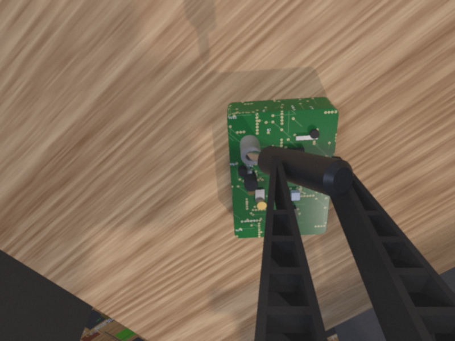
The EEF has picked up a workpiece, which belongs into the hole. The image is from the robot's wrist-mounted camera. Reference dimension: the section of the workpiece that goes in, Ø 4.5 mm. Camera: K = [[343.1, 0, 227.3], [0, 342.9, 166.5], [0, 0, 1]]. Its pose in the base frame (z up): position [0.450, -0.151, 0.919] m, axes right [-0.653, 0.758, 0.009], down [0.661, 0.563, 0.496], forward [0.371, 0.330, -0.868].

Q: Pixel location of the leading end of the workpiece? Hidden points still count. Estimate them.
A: (247, 153)
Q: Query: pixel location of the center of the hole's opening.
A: (251, 156)
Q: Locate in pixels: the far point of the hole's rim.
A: (252, 161)
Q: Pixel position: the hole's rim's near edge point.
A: (250, 151)
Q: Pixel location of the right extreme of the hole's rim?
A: (256, 155)
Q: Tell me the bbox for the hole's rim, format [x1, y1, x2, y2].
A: [245, 151, 256, 161]
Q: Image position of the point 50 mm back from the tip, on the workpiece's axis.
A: (320, 173)
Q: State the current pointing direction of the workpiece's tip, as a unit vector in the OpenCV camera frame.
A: [-0.42, -0.16, 0.89]
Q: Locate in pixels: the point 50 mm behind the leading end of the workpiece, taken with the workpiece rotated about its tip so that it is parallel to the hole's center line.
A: (256, 224)
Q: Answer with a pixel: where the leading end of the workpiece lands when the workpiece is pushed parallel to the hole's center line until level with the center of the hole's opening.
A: (246, 150)
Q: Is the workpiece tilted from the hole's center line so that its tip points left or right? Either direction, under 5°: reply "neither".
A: Left
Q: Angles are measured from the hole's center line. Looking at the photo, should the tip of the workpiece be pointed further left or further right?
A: It should be pointed further right.
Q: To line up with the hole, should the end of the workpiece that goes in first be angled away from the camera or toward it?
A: toward
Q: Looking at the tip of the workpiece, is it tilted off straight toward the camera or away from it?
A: Away
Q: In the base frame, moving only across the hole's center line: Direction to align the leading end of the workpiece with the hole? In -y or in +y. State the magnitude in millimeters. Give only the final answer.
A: +y, 4 mm
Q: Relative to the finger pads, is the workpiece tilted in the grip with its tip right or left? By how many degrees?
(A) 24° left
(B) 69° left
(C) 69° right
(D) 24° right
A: A
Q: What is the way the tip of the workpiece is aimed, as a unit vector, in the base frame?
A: [0.50, -0.11, -0.86]
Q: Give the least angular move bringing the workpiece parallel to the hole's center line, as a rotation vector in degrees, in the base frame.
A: [7, 30, 0]
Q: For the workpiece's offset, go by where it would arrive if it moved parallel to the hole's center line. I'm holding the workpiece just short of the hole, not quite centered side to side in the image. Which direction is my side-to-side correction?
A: Rightward.
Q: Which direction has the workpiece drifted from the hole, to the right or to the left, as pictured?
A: It has drifted to the left.
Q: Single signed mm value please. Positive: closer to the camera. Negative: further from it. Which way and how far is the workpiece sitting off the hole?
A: 3
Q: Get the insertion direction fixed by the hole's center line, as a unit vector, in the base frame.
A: [0.00, 0.00, -1.00]
